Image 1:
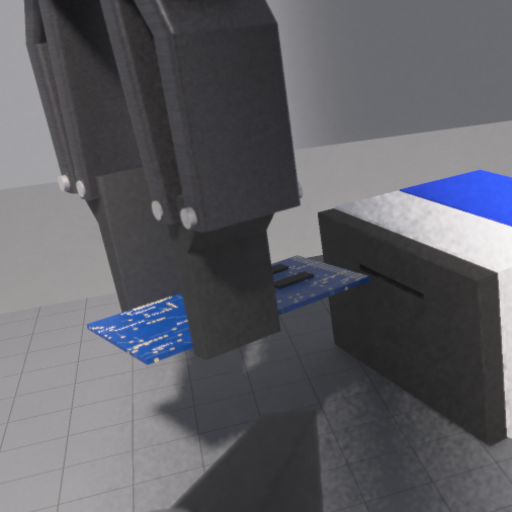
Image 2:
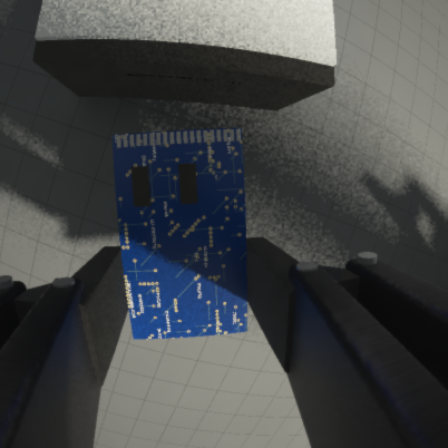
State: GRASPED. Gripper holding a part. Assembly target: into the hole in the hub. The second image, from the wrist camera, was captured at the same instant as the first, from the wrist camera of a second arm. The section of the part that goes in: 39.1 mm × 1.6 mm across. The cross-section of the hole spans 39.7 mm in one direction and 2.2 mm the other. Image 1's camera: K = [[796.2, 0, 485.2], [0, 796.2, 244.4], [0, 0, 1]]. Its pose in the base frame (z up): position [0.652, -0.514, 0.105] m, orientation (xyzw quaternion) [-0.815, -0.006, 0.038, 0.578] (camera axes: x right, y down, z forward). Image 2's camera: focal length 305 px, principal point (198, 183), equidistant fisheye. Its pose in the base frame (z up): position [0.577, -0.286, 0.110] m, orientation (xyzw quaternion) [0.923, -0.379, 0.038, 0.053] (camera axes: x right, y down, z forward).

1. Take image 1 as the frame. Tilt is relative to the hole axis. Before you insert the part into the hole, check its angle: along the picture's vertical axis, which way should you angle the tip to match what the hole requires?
Down
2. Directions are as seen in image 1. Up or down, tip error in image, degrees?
Up 3°
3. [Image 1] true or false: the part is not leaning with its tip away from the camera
false
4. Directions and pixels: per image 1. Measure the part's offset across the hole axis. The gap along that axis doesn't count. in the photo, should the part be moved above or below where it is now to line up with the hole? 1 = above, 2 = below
2
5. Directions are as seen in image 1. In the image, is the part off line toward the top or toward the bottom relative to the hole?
Toward the top
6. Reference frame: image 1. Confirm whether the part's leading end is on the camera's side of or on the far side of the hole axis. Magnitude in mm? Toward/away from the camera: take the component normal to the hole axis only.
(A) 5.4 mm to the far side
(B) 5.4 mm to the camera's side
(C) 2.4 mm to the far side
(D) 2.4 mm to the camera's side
D
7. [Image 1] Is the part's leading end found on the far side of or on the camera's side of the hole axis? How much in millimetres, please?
2.4 mm to the camera's side
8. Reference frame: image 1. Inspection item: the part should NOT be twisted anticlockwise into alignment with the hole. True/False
True
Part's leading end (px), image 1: (332, 267)
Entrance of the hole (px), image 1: (390, 281)
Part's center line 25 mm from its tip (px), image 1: (262, 291)
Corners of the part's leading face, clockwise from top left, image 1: (298, 255), (369, 275), (370, 280), (298, 259)
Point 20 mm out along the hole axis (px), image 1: (336, 298)
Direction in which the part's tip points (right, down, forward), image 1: [0.70, -0.27, 0.66]
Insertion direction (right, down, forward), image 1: [0.78, -0.25, 0.58]
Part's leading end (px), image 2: (176, 130)
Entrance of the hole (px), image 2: (184, 78)
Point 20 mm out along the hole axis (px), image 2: (180, 135)
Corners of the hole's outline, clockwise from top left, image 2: (125, 73), (242, 83), (240, 84), (126, 75)
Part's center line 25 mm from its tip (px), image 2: (181, 213)
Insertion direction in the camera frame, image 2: [0.06, -1.00, -0.06]
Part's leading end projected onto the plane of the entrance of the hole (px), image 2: (181, 69)
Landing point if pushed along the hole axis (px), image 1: (384, 251)
